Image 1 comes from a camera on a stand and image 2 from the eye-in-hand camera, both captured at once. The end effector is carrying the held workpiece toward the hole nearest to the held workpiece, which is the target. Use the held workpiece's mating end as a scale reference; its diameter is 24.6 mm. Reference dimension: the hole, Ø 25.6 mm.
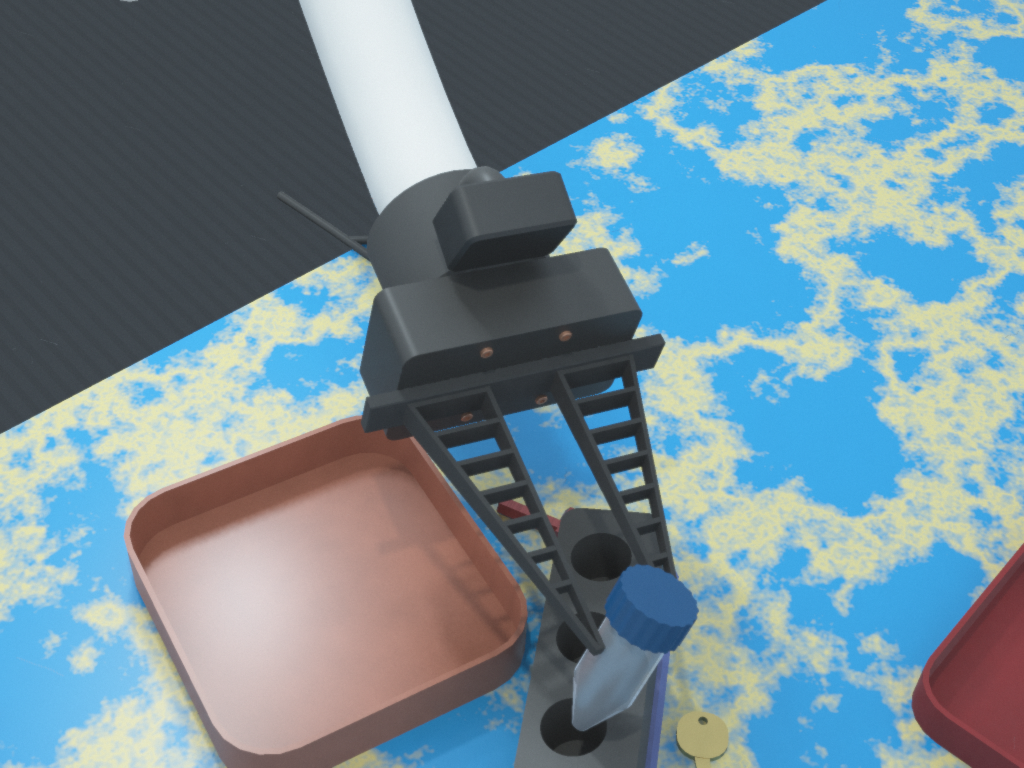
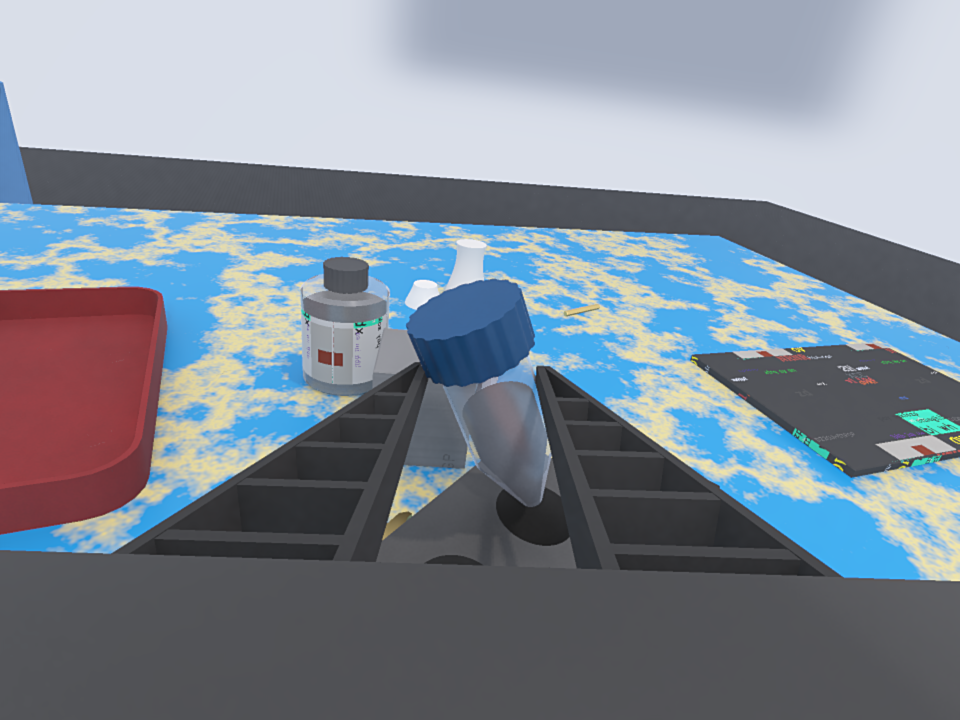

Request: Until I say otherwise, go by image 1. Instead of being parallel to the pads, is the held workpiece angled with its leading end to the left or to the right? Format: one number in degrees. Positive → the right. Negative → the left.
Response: -19
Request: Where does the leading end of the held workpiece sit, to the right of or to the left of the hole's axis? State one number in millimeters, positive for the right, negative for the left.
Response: 2.4
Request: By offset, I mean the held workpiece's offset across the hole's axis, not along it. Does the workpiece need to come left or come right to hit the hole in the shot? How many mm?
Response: Left, 2.4 mm
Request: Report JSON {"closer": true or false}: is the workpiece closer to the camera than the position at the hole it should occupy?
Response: {"closer": true}
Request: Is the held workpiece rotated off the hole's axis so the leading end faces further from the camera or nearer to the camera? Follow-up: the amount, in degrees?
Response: 12° nearer
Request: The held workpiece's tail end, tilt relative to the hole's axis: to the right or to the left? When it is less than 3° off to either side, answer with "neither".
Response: right
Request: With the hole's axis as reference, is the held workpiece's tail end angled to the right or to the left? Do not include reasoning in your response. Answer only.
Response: right
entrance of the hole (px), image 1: x=573, y=726
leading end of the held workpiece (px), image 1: x=579, y=724
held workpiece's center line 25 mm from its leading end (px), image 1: x=607, y=679
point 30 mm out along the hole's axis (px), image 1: x=569, y=682
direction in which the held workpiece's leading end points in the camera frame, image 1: [-0.39, 0.78, 0.50]
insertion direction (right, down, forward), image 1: [0.08, 0.70, 0.71]
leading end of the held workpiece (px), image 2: x=532, y=499
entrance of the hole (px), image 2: x=535, y=512
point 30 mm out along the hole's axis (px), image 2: x=564, y=439
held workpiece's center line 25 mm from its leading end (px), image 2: x=510, y=439
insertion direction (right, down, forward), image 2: [-0.22, 0.83, 0.51]
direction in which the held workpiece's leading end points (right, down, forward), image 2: [0.30, 0.82, 0.48]
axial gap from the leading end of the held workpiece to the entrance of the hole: 3.2 mm
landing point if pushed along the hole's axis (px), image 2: x=529, y=506
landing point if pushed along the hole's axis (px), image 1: x=580, y=729
